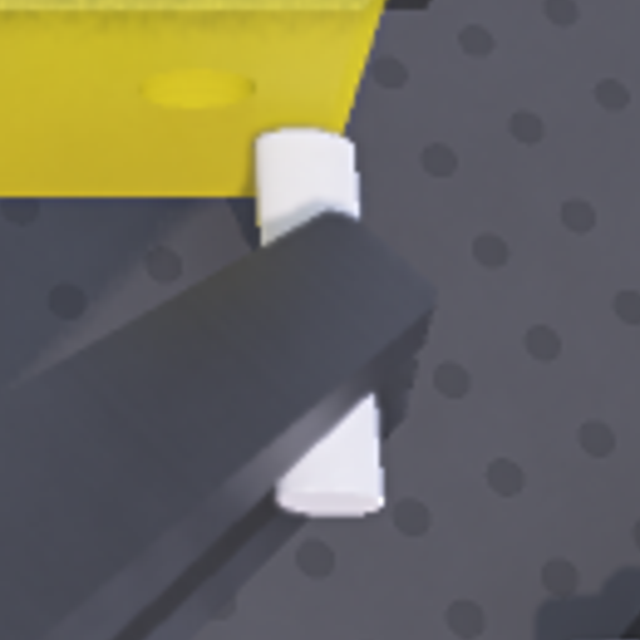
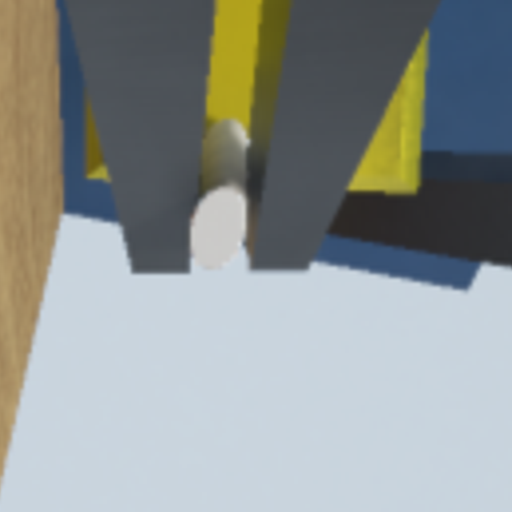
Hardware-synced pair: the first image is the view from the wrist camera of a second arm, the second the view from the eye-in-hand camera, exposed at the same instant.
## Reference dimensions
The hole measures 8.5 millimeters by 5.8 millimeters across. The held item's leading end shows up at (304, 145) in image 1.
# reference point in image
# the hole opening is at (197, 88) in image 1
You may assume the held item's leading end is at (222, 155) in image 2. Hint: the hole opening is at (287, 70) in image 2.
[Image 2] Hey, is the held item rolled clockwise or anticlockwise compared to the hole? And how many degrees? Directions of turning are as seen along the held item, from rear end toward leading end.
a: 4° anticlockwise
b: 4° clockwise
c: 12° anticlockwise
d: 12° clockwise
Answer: d
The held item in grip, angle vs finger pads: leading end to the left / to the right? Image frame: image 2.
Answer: Right
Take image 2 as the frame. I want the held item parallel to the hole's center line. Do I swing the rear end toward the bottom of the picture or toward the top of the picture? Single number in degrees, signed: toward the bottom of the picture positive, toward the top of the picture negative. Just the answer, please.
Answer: 0
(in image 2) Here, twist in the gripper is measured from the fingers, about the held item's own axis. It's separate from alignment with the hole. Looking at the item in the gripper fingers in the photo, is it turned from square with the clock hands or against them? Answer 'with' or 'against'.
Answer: with
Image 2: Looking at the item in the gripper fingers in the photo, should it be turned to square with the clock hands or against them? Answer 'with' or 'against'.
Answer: against
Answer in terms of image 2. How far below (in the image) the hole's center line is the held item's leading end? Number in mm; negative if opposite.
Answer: +8
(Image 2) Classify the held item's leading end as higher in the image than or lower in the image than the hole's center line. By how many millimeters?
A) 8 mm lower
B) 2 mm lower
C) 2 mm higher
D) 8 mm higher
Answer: A
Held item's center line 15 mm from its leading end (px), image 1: (317, 331)
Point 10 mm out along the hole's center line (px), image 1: (203, 216)
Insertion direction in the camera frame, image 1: [0.00, -0.91, 0.42]
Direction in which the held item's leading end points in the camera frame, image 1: [0.00, -0.89, 0.47]
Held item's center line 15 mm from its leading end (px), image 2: (220, 192)
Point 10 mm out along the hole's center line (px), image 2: (283, 90)
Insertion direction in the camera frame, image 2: [0.10, -0.35, 0.93]
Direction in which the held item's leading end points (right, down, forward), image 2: [0.05, -0.35, 0.93]
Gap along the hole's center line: 2 mm
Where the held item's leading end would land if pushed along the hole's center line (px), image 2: (223, 152)
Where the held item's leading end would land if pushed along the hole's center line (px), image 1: (302, 126)
